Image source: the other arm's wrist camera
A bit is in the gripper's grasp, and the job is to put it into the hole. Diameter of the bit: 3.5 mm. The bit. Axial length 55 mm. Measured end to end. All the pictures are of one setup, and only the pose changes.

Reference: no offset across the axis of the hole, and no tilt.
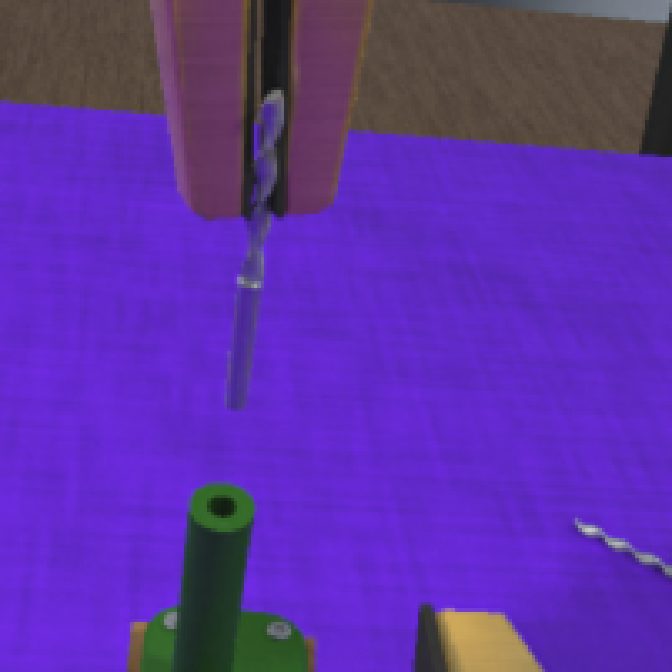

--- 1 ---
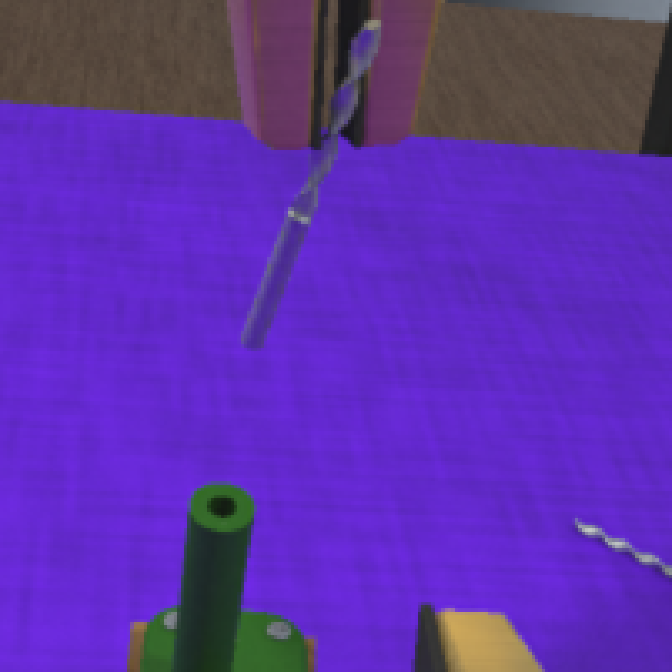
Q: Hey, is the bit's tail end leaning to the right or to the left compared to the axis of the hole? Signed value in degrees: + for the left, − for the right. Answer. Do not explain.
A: -10.5
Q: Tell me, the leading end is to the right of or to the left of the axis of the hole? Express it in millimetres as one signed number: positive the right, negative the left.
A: +1
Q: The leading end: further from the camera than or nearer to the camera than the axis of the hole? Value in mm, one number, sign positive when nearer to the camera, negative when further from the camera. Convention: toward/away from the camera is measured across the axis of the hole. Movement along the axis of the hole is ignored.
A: 0
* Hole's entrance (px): [222, 506]
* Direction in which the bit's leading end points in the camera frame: [-0.29, 0.73, 0.62]

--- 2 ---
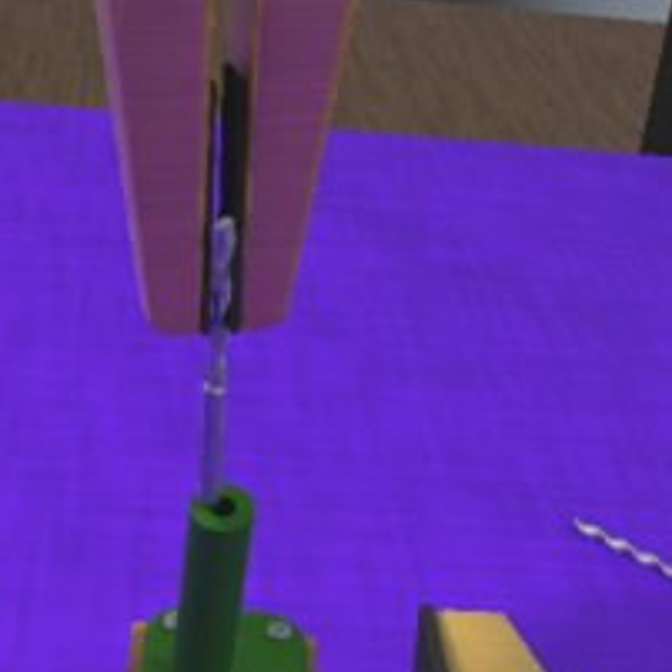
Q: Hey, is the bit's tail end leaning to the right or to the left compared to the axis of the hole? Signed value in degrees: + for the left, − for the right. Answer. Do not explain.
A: +2.4
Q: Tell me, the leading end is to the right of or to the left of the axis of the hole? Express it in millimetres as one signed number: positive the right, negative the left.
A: -2
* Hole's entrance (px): [222, 506]
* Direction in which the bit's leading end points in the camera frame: [-0.07, 0.75, 0.66]
